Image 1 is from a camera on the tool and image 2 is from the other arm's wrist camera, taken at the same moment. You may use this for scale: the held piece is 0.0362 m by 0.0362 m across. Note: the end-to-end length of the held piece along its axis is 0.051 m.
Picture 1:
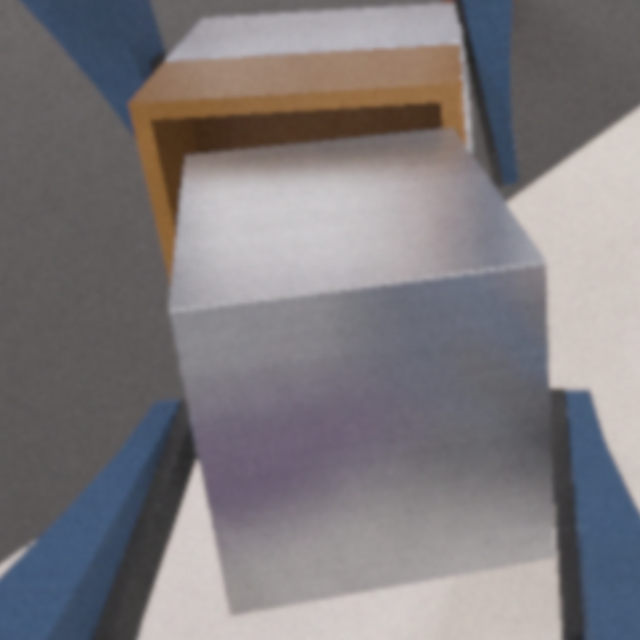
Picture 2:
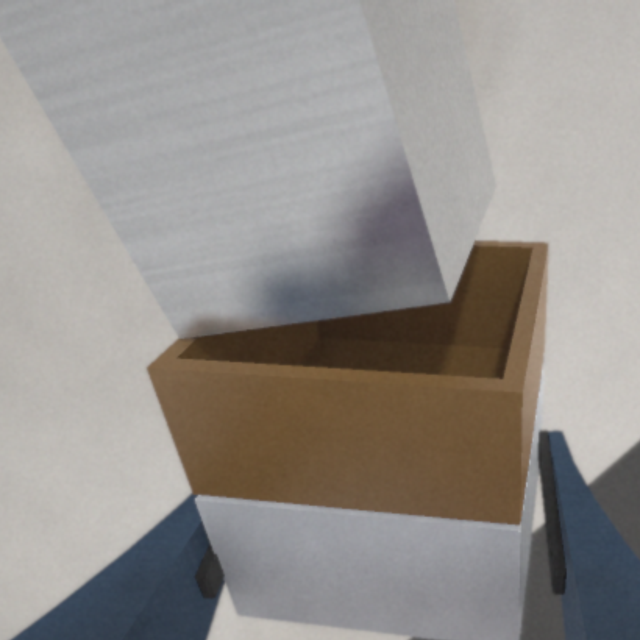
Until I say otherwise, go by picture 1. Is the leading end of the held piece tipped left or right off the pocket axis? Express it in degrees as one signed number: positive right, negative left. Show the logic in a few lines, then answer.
Leading end at (336,264)
50 mm back along its center line: (380,443)
If it were straight, that would be at (283,477)
The difference has a component of 83.6 px right
At about 9.7 px/mm, that's 83.6 / 9.7 = 8.6 mm
Its rear end leans asin(8.6 / 50) = 10° that way, so its leading end points left
So: -10
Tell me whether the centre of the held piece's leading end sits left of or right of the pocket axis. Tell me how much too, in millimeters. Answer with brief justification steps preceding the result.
Leading end at (336,264), pocket at (315,244)
Gap along the axis ≈ 5.3 mm
Pushed straight in, it lands at (340,248)
Its miss has a component of 25.5 px right
Scale that way ≈ 6.89 px/mm
Offset = 25.5 / 6.89 = 3.7 mm
So: Right, 3.7 mm
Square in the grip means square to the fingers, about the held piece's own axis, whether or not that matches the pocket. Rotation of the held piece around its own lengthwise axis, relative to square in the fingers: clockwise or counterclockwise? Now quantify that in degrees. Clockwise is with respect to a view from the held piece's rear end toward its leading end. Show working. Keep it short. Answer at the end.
Across its leading end, its midline runs from (207,280) to (460,249)
Square in the fingers, that would run from (207,279) to (460,250)
So it's rolled about 0°
So: 0°
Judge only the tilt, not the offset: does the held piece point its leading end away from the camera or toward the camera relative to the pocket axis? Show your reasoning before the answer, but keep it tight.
Leading end at (336,264)
50 mm back along its center line: (380,443)
If it were straight, that would be at (283,477)
The difference has a component of 50.2 px toward the camera
At about 7.83 px/mm, that's 50.2 / 7.83 = 6.4 mm
Its rear end leans asin(6.4 / 50) = 7° that way, so its leading end points away from the camera
So: Away
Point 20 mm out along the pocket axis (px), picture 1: (296,308)
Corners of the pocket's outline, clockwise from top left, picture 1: (149,119), (440,102), (462,354), (205,368)
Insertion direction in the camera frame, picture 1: [-0.02, -0.51, 0.86]
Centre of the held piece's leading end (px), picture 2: (354,255)
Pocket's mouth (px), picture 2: (381,294)
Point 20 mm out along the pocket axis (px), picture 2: (363,149)
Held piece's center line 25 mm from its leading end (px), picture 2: (281,64)
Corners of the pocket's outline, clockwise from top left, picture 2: (176,358), (300,239), (533,247), (503,379)
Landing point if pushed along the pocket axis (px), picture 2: (359,290)
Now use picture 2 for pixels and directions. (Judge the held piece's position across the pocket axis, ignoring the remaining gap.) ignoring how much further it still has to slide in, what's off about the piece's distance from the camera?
it's too far
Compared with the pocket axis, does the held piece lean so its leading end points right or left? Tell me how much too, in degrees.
Right, 12°
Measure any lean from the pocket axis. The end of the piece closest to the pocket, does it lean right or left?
It leans right.
